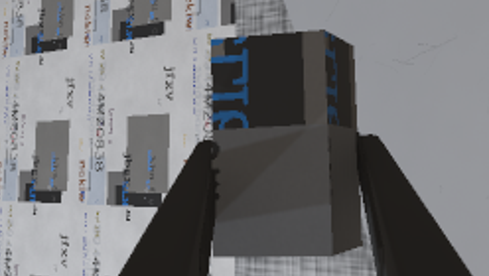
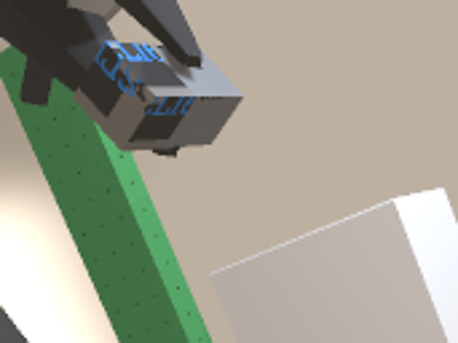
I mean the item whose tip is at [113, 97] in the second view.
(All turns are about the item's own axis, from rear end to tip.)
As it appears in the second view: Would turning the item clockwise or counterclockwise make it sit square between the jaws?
Counterclockwise
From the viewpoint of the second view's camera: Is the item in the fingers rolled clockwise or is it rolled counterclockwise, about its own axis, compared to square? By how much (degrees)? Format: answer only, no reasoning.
Clockwise, 18.1°
